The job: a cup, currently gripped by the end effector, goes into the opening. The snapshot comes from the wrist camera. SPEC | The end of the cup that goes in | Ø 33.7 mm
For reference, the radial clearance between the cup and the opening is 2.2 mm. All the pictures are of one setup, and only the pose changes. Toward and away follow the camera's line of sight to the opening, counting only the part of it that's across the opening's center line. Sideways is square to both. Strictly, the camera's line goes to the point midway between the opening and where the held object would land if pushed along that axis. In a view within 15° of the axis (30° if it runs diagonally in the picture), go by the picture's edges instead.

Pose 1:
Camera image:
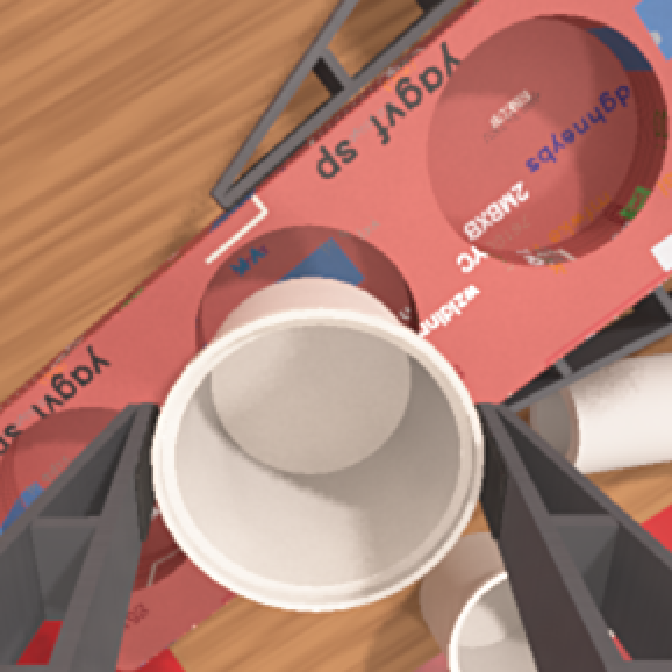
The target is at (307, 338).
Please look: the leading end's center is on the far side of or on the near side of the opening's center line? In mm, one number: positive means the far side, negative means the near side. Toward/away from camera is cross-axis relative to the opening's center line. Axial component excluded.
4.0

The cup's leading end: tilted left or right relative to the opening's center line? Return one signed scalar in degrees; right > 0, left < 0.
0

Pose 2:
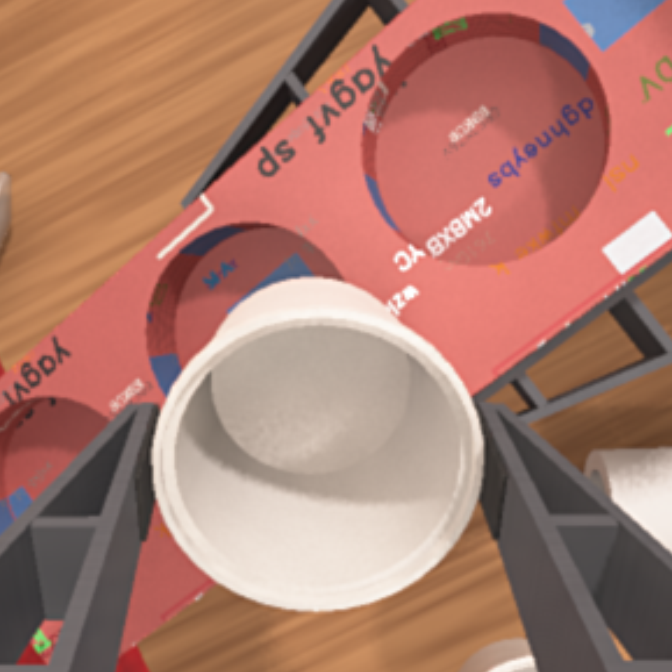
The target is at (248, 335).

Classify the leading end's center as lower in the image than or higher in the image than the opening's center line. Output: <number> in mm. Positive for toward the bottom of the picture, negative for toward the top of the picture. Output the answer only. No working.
9.8

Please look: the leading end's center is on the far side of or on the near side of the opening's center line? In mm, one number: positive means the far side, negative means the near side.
-10.7

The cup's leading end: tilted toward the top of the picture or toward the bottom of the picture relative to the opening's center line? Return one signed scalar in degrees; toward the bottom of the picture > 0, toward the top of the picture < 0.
-17

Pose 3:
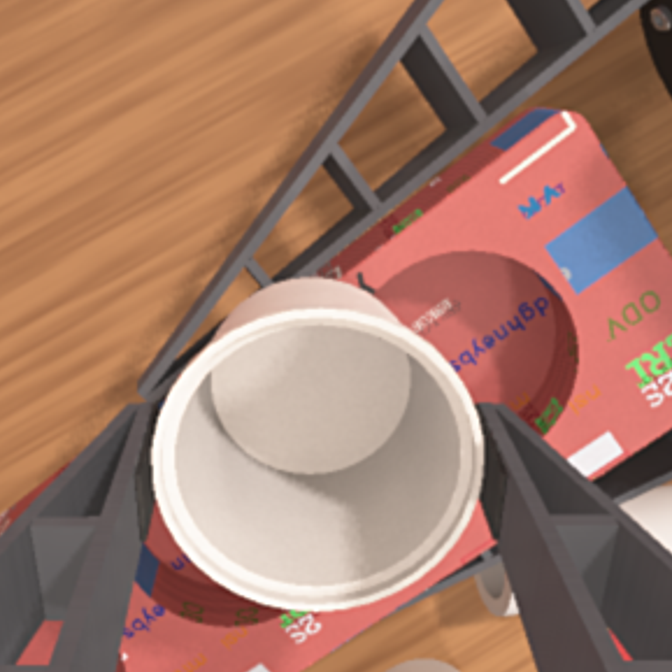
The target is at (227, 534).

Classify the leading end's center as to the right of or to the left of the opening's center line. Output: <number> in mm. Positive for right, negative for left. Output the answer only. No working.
12.8

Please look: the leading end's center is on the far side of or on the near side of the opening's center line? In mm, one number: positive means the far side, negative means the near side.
-29.1

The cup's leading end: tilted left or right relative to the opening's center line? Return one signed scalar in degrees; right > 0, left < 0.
0

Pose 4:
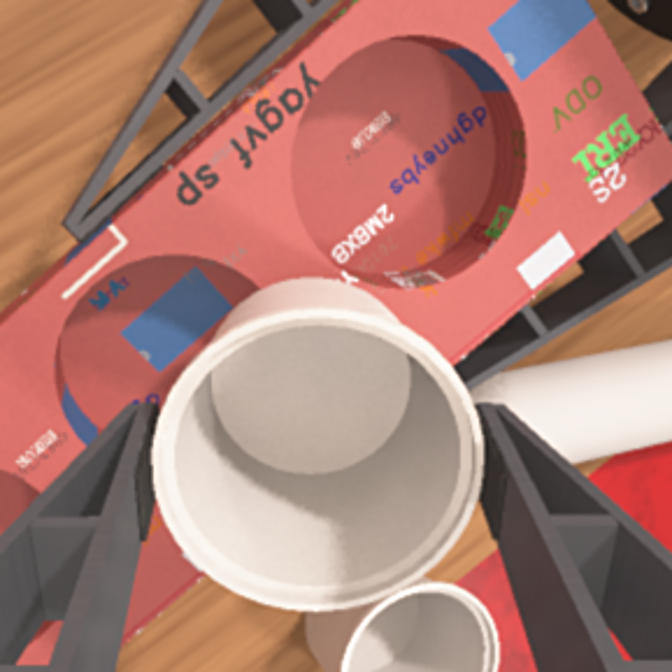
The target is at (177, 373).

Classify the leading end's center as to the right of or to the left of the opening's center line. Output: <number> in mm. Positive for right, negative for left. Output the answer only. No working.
19.2

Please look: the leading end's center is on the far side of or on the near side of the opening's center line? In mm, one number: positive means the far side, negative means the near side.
8.2

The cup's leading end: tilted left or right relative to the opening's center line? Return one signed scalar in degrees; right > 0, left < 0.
9

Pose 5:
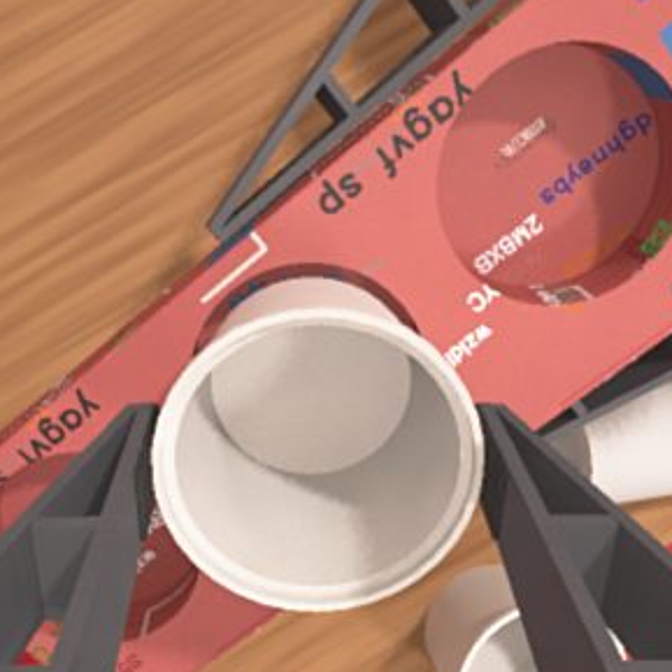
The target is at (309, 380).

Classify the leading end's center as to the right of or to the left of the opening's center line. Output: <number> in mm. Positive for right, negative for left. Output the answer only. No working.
0.2

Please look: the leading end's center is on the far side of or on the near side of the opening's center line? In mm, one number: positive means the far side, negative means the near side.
0.1

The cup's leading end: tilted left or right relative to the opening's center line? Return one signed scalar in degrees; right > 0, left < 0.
0

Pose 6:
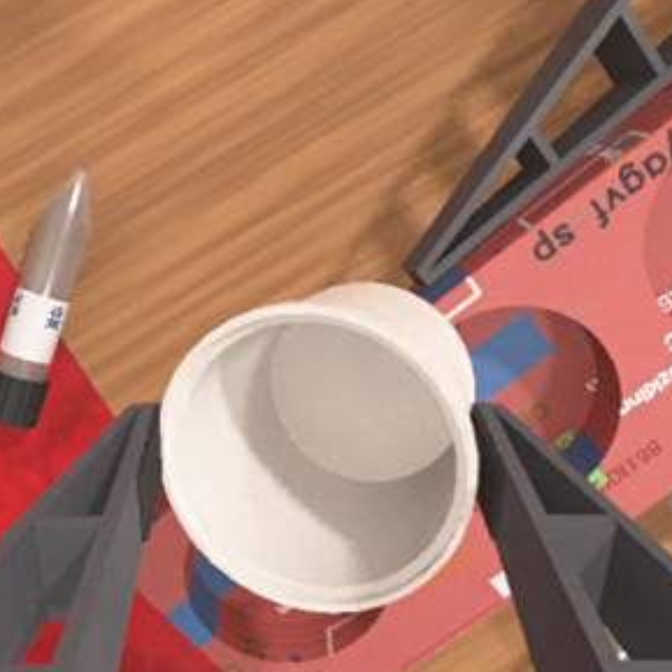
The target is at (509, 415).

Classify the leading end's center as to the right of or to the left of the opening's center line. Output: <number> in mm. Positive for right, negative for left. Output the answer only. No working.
-19.1

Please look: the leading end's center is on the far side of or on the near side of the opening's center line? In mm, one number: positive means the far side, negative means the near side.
-17.8

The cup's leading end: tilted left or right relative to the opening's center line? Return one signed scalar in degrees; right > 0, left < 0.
15

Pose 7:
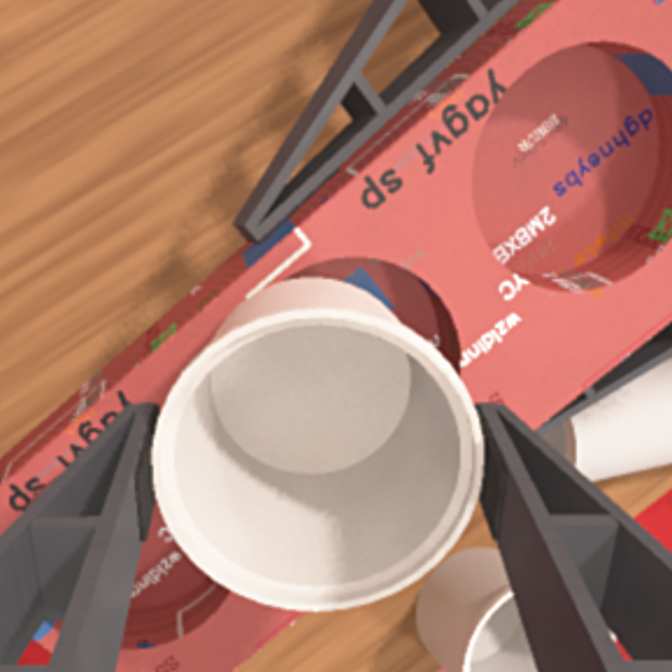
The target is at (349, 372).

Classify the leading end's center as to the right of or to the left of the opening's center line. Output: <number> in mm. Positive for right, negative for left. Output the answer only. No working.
-6.1

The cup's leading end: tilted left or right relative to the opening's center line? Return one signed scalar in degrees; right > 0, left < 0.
7

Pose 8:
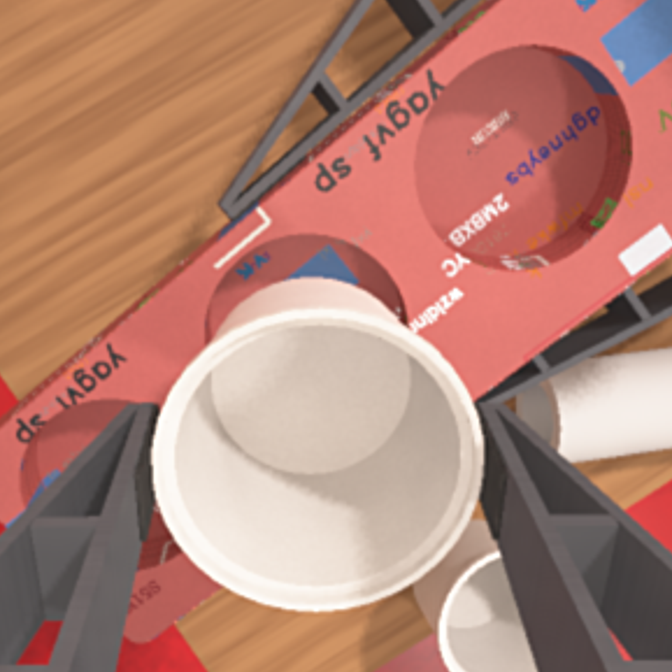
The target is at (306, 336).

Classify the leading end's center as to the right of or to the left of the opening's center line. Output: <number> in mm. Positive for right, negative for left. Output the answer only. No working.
0.0

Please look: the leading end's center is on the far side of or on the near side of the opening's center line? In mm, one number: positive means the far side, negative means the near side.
0.0

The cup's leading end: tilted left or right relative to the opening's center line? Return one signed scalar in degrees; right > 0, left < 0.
0
